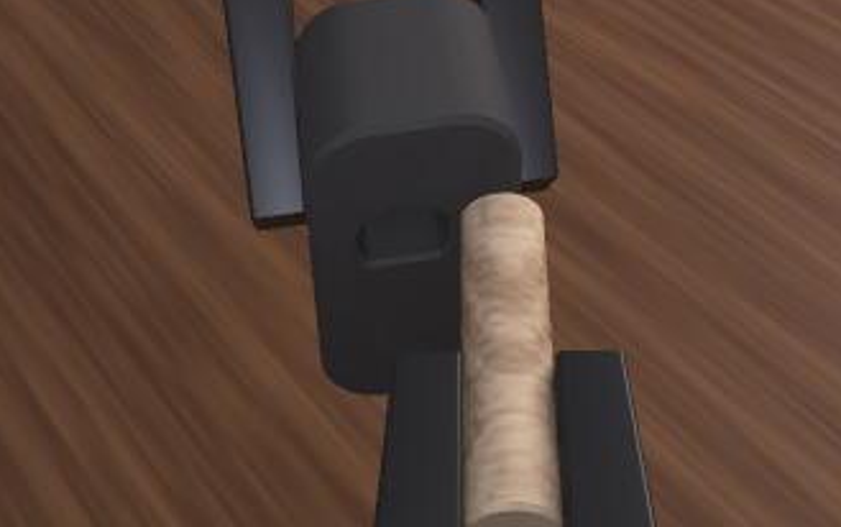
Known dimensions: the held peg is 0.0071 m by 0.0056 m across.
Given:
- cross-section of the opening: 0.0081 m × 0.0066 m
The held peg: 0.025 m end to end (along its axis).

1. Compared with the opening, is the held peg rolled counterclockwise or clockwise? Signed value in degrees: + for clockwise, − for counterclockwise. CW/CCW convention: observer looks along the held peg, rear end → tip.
+8
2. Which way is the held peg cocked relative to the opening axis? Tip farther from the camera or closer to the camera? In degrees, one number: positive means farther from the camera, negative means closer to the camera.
-4
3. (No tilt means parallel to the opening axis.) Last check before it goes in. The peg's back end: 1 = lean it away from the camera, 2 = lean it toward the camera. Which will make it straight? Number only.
2
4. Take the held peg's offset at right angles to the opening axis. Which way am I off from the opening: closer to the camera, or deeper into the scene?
Closer to the camera.
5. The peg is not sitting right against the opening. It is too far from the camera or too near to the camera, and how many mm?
Too near to the camera, by 1.3 mm.
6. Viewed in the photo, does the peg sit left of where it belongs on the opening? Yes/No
No
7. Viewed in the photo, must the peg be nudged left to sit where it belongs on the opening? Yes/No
Yes
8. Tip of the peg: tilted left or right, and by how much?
Right by 9°
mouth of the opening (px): [404, 240]
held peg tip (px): [502, 215]
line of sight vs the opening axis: 51 degrees
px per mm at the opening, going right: 11.6
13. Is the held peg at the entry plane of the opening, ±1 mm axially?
yes
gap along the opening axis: 0.6 mm
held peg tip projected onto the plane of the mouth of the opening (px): [500, 209]
